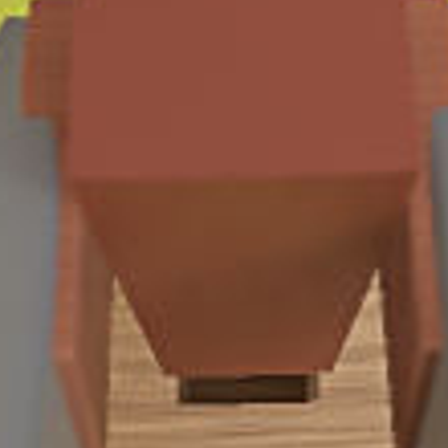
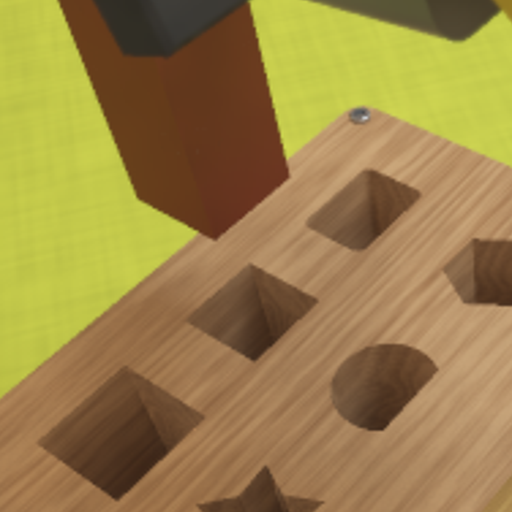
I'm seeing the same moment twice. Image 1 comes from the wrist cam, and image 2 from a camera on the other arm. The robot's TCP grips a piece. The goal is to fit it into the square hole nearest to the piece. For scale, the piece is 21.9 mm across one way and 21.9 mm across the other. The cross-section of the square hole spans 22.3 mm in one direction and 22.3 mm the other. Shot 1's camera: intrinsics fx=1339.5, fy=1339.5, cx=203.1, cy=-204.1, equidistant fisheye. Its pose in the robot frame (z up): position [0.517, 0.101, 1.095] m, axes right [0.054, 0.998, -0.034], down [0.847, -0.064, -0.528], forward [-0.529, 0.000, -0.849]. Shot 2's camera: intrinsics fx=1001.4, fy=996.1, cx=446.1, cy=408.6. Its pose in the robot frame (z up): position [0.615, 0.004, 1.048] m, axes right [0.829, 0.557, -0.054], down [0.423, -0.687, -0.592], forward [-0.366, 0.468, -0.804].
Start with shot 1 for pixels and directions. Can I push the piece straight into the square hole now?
Yes. It's lined up and straight, so guide it straight in.
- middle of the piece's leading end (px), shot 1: (246, 296)
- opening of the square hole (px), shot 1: (247, 336)
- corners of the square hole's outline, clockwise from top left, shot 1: (177, 271), (314, 267), (319, 401), (178, 405)
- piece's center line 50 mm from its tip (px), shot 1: (244, 204)
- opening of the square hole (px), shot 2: (252, 310)
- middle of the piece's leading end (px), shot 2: (214, 188)
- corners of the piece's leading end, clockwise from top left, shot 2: (137, 199), (213, 140), (290, 177), (215, 241)
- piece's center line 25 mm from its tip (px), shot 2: (180, 82)
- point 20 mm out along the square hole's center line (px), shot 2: (232, 248)
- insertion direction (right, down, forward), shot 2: [0.05, 0.59, 0.80]
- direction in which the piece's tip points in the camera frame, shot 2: [0.05, 0.59, 0.80]
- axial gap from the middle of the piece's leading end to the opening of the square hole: 0.0369 m
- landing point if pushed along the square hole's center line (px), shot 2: (252, 310)
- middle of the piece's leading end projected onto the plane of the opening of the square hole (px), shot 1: (247, 337)
